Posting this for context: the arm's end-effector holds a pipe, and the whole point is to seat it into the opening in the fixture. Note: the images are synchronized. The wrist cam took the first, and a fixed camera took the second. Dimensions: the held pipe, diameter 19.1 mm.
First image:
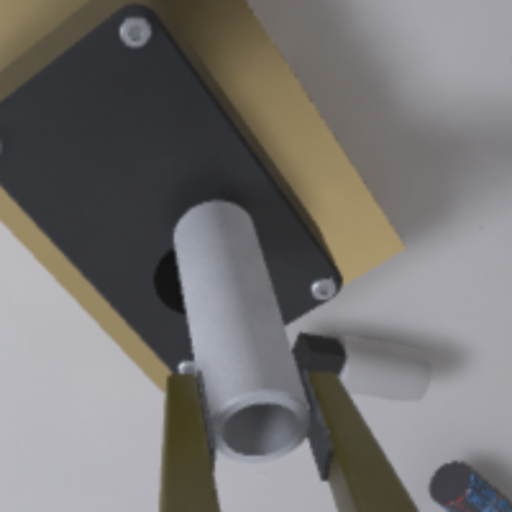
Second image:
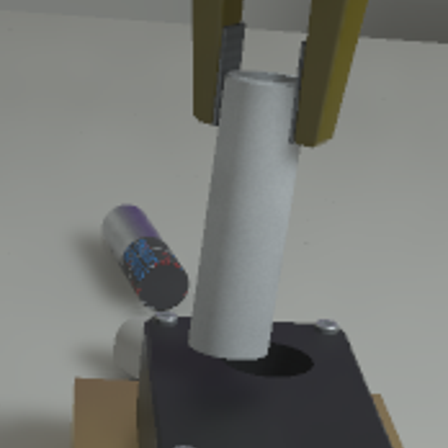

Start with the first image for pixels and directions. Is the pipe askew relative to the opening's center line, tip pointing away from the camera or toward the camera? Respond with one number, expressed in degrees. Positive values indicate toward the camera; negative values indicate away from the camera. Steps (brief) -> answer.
Tip at (214, 235)
50 mm back along its center line: (248, 378)
If it were straight, that would be at (246, 361)
The difference has a component of 17.6 px away from the camera
At about 4.05 px/mm, that's 17.6 / 4.05 = 4.3 mm
Its tail end leans asin(4.3 / 50) = 5° that way, so its tip points toward the camera
Final answer: 5

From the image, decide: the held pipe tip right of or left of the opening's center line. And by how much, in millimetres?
Right, 6.0 mm

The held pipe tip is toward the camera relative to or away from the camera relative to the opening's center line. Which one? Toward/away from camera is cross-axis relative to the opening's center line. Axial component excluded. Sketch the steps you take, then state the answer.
The first image: tip at (214, 235), opening at (198, 278)
The second image: tip at (227, 346), opening at (266, 358)
Let g be the gap along the axis, d the offset away from the first image's camera, and s the offset to the right in the first image
s ≈ 6.0 mm
In the first image it looks -9.2 mm out along the axis: 0.53 g + 0.84 d - 0.02 s = -9.2
In the second image it looks 1.8 mm out along the axis: 0.93 g + 0.36 d + 0.09 s = 1.8
Solving: g = 7.3 mm, d = -15.4 mm
Final answer: Toward
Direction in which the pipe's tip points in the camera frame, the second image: [-0.08, 0.92, 0.39]
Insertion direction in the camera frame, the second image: [-0.04, 0.89, 0.46]
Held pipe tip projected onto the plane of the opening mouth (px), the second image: (224, 375)
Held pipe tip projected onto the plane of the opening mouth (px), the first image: (210, 221)
